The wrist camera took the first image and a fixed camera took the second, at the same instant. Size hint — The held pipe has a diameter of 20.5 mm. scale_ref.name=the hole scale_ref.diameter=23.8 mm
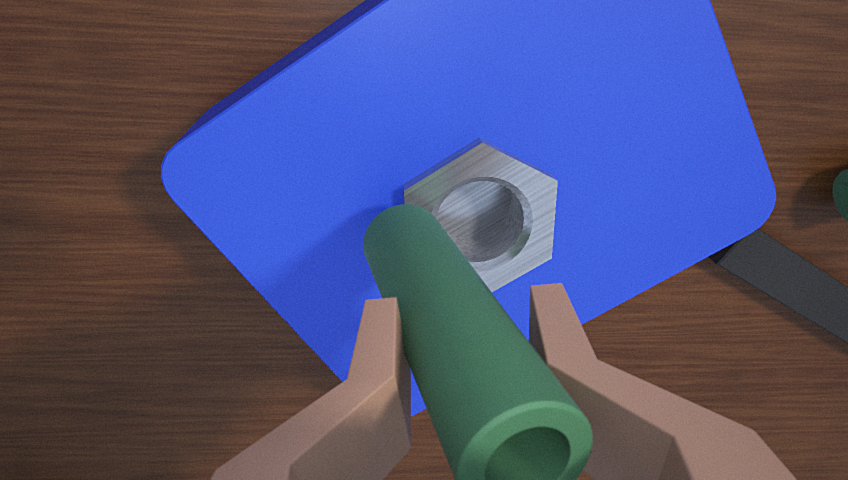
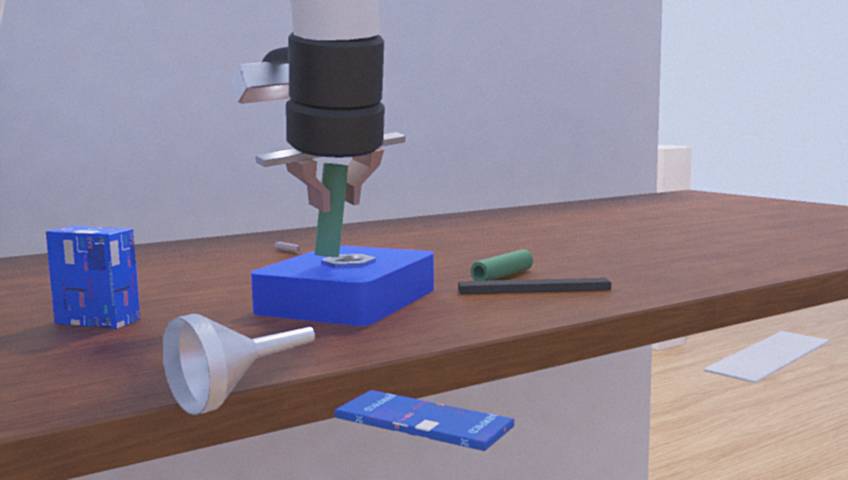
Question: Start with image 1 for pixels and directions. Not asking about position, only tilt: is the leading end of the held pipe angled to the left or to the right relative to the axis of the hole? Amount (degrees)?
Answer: 10° left
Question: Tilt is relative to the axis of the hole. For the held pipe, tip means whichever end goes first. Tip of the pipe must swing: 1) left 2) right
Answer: 2
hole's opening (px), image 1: (481, 226)
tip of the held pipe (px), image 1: (403, 242)
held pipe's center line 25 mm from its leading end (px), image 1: (429, 289)
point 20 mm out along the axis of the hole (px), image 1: (496, 263)
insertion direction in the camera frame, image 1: [-0.09, -0.45, 0.89]
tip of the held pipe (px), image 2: (326, 256)
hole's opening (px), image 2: (348, 258)
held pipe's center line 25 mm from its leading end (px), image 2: (329, 225)
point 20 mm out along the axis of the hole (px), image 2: (347, 234)
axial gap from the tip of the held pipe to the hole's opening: 4.8 mm
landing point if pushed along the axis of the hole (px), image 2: (326, 261)
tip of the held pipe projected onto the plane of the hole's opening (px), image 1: (402, 233)
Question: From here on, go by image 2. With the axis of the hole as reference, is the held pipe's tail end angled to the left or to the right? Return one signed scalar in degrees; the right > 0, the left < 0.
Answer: 8
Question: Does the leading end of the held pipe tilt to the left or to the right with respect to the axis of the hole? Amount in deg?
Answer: 8° left
